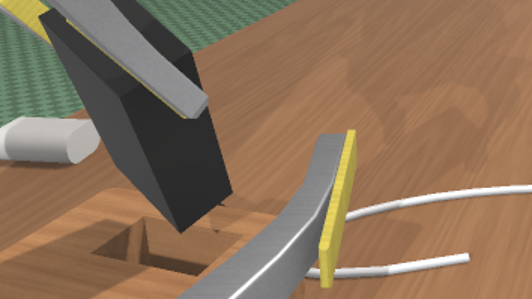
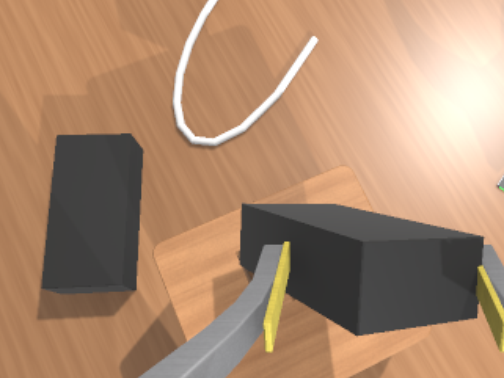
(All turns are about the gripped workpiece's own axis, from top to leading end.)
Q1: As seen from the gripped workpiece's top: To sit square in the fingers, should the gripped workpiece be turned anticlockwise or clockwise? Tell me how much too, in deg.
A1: Anticlockwise, 3.9°
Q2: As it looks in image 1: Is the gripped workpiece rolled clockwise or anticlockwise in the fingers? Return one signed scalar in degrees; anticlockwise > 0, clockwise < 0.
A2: -3.9
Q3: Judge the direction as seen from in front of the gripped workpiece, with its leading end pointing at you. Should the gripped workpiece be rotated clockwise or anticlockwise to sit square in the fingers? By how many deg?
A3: Clockwise, 3.9°
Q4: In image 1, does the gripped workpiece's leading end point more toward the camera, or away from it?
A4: Away
